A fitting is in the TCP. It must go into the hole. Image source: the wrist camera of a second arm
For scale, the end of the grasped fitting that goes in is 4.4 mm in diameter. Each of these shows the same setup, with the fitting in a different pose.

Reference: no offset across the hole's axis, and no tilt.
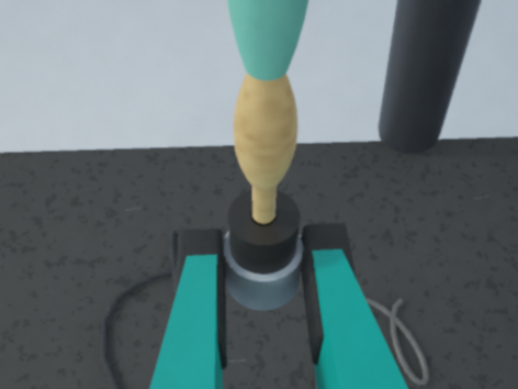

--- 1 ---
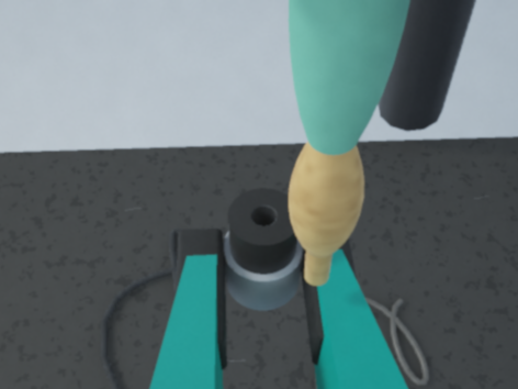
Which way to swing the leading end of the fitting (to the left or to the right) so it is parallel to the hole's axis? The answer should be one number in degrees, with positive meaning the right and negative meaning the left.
-2.3
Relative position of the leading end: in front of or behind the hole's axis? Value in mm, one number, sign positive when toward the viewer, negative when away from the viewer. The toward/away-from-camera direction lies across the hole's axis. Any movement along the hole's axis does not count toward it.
13.9
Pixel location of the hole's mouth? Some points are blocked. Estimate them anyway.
(263, 215)
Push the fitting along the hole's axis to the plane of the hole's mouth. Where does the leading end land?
(315, 280)
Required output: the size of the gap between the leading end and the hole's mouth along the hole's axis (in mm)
1.6 mm

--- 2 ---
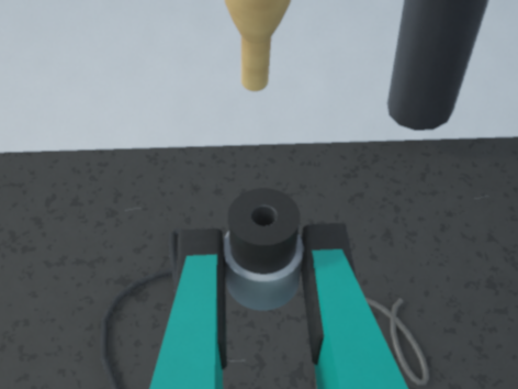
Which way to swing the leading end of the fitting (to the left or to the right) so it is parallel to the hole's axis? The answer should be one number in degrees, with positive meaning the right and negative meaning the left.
1.7
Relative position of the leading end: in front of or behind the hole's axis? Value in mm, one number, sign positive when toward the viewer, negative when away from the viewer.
-4.5
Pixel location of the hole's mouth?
(263, 215)
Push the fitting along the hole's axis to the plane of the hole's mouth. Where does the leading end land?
(255, 197)
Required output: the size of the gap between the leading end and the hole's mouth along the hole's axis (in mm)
27.9 mm

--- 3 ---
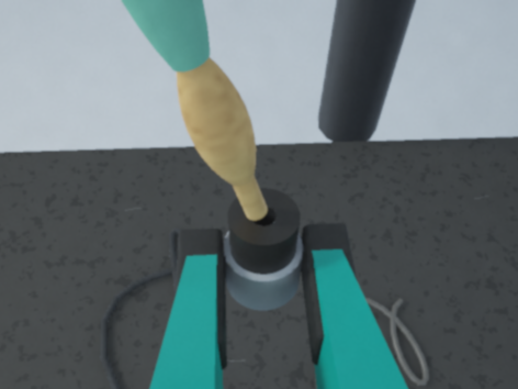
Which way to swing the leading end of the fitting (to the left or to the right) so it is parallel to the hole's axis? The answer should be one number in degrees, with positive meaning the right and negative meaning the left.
-17.0
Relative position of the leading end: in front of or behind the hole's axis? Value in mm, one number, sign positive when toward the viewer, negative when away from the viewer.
-0.2
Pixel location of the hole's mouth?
(263, 215)
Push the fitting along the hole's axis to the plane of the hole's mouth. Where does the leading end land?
(257, 214)
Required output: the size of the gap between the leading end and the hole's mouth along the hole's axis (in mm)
0.8 mm

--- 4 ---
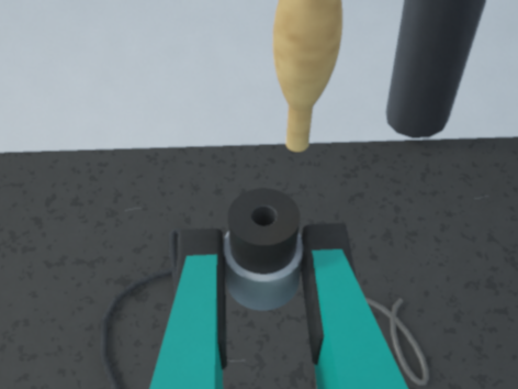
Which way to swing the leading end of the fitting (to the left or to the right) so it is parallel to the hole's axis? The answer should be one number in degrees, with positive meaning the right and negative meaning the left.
0.0
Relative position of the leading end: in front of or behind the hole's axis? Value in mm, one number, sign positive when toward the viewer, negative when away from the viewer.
-8.7
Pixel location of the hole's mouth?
(263, 215)
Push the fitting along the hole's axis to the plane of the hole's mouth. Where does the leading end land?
(293, 184)
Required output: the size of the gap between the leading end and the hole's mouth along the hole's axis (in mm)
11.2 mm

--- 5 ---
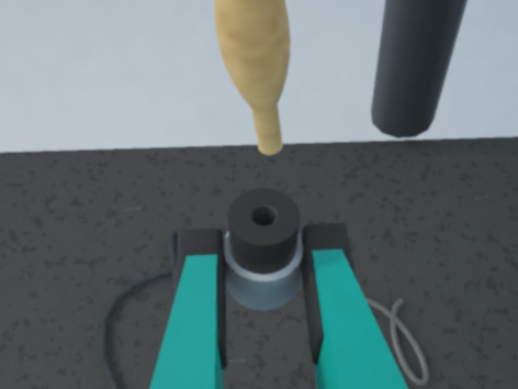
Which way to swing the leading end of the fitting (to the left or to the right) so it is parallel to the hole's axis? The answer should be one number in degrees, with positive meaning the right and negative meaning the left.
-7.9
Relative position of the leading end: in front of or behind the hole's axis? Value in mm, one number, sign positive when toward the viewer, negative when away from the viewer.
-4.2
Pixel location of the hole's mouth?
(263, 215)
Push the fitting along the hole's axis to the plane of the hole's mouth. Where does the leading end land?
(269, 199)
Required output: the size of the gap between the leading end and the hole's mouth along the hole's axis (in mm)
14.5 mm

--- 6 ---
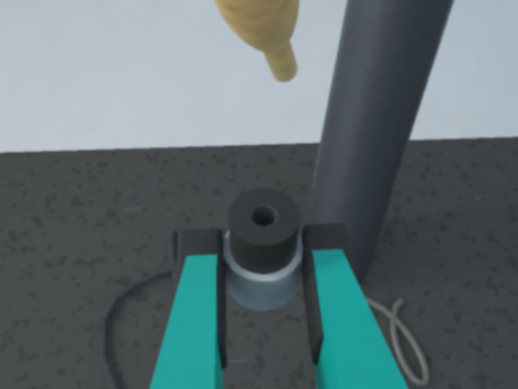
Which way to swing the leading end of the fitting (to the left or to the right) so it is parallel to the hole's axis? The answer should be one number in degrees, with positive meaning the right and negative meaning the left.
-11.8
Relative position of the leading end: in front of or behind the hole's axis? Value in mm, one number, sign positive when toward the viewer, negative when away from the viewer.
-8.9
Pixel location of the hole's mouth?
(263, 215)
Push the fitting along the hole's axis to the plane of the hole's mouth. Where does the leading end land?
(278, 182)
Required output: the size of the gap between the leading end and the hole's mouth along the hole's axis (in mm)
26.9 mm
